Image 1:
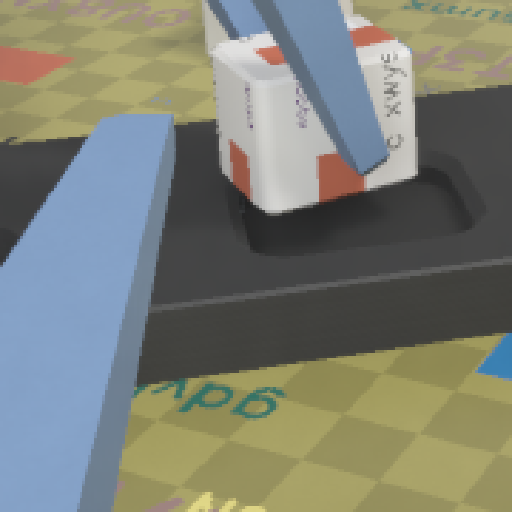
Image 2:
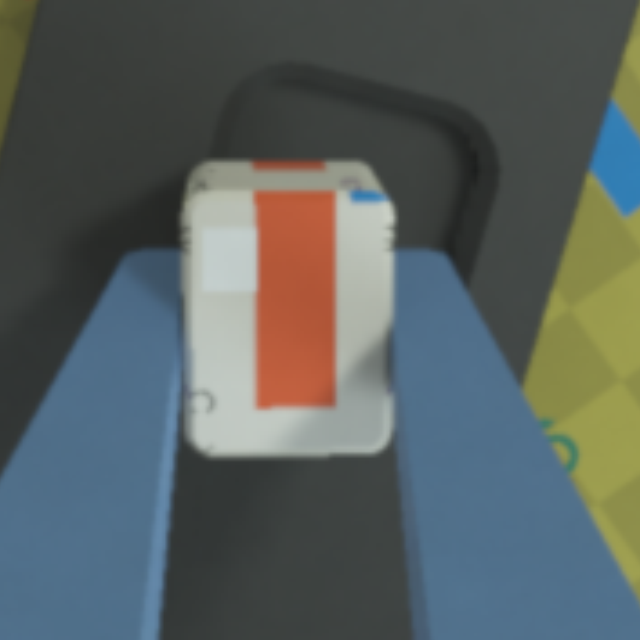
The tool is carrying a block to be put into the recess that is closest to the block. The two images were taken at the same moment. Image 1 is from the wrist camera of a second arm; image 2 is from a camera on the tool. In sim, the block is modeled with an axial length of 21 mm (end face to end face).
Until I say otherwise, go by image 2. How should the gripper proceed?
Twist the block 15° clockwise, as seen from its rear end. Move the block 5.6 mm right and 2.9 mm up in the image. Then guide it straight in.
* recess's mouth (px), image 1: (353, 199)
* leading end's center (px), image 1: (319, 175)
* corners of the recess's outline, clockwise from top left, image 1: (232, 175), (440, 149), (482, 224), (254, 255)
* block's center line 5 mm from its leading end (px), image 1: (317, 145)
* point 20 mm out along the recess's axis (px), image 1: (346, 76)
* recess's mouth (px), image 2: (332, 246)
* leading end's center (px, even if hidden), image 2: (281, 277)
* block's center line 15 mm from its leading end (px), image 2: (286, 310)
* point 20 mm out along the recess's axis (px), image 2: (345, 286)
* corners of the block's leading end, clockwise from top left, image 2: (196, 168), (366, 167), (365, 384), (199, 386)
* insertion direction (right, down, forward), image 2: [-0.03, -0.14, 0.99]
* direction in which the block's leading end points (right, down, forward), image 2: [-0.03, -0.14, 0.99]
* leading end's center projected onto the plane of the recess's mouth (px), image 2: (281, 272)
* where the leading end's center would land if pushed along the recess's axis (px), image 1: (320, 190)

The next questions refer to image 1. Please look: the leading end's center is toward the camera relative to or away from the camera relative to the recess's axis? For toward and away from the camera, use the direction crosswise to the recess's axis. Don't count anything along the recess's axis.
away

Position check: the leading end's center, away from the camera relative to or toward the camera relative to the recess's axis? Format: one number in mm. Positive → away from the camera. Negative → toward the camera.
+4.0
